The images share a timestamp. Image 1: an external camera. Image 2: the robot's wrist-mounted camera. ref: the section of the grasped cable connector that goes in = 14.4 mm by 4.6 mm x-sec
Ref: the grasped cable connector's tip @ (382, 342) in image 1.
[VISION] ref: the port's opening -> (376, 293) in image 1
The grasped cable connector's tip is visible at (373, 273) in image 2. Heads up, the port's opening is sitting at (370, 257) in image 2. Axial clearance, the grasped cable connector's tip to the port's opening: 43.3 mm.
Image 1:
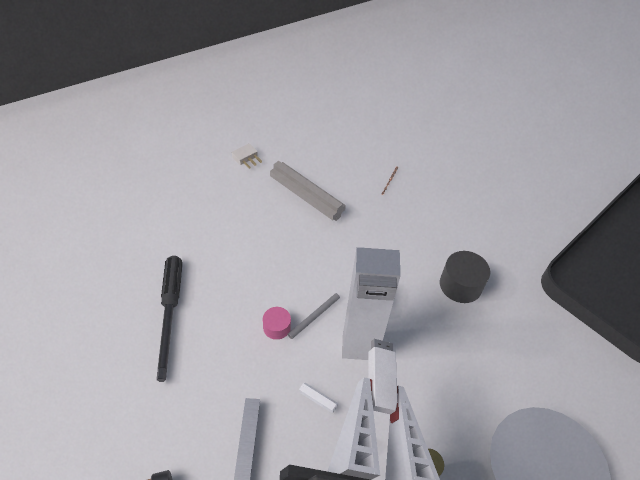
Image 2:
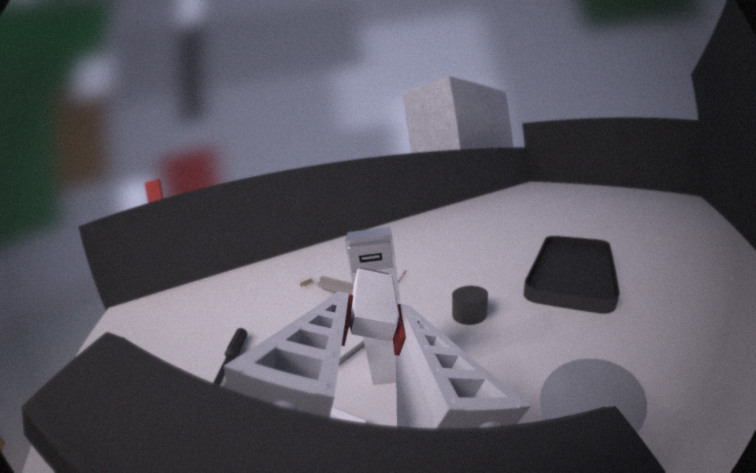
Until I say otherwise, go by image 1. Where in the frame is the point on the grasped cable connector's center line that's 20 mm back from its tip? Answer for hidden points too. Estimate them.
(382, 369)
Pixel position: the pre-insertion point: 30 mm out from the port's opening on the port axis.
(376, 329)
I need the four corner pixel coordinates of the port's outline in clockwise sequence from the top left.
(366, 290), (387, 292), (386, 295), (365, 294)
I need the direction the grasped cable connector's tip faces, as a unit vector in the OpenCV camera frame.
[0.05, -0.79, 0.62]
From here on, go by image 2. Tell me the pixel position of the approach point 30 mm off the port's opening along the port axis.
(370, 276)
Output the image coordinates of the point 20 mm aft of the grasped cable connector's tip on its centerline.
(373, 292)
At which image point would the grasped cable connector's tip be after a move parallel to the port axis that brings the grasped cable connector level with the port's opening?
(373, 247)
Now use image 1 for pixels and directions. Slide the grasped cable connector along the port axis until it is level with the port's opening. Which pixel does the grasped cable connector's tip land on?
(381, 288)
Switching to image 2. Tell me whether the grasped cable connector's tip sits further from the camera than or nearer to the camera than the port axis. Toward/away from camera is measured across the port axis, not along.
nearer
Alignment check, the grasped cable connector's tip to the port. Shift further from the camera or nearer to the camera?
further
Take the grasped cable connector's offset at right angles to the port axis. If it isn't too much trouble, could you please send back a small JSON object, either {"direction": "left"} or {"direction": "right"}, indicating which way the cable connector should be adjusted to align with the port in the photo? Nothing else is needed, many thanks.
{"direction": "left"}
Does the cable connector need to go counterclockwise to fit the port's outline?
Yes
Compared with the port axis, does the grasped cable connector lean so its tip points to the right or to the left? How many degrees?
0 degrees
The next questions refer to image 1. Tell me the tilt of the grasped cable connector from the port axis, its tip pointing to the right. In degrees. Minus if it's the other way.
0
